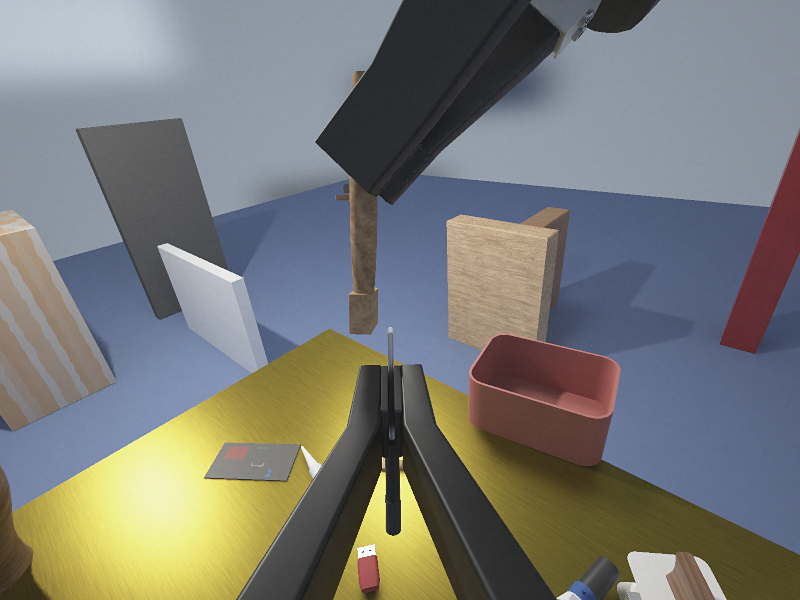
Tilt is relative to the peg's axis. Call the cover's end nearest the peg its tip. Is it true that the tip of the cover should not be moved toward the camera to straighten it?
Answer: No
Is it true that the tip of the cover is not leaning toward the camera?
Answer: Yes
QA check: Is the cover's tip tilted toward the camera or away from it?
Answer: The tip is tilted 2.8° away from the camera.
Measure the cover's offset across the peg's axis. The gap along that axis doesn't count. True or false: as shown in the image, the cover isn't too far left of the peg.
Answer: False
